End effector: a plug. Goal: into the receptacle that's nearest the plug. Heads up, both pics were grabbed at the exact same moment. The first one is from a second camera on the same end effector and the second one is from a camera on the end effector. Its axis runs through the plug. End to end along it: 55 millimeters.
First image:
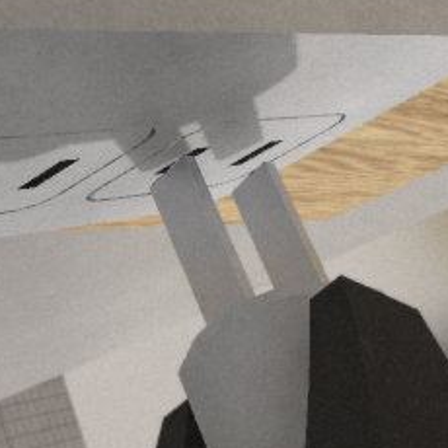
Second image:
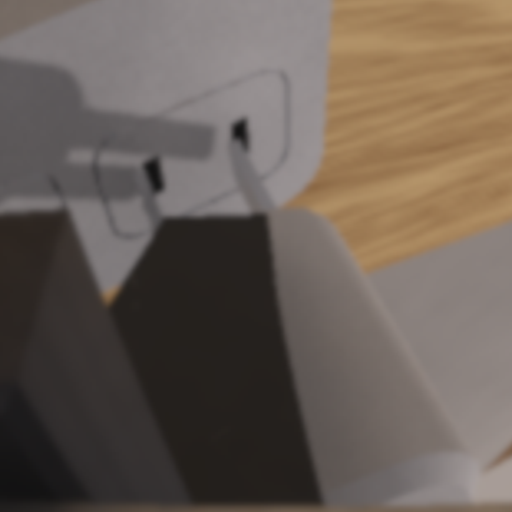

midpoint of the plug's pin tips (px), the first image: (212, 172)
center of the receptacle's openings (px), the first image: (220, 156)
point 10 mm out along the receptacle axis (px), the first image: (250, 239)
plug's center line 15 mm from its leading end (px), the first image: (263, 288)
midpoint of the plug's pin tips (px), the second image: (189, 172)
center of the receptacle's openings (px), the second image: (197, 157)
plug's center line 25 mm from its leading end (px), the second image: (252, 309)
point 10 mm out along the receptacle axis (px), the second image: (232, 210)
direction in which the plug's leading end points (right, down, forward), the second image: [-0.42, -0.71, 0.56]
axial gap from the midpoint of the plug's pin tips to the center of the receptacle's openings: 2 mm
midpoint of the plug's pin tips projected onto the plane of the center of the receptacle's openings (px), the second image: (184, 164)
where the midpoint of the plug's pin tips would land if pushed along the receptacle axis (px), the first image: (207, 158)
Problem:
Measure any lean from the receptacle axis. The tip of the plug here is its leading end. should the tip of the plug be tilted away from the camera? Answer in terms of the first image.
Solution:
no
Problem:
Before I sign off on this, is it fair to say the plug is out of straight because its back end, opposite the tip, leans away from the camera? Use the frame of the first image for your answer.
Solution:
No
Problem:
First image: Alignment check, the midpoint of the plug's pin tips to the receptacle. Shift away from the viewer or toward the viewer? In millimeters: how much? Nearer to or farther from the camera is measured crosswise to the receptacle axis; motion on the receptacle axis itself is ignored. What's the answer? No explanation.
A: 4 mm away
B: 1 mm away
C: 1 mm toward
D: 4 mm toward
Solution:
B
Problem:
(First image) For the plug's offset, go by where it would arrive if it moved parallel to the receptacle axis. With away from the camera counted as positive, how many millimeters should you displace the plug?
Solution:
1 mm
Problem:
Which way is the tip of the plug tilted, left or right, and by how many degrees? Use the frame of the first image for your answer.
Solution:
Left, 4 degrees
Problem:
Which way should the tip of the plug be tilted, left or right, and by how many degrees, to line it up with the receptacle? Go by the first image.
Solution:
Right, 4 degrees
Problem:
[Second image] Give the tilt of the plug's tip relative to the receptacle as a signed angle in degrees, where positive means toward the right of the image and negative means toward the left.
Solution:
+5°
